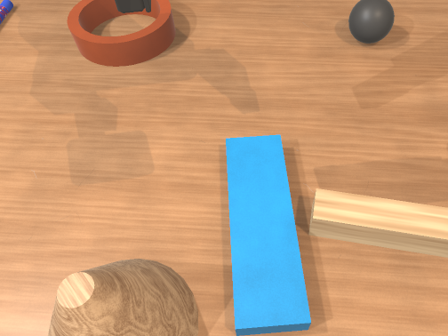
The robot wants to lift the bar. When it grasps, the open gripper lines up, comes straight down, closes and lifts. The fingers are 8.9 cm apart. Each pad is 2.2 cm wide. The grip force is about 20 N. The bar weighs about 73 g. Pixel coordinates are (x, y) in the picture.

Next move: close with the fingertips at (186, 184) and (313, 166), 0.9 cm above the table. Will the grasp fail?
No
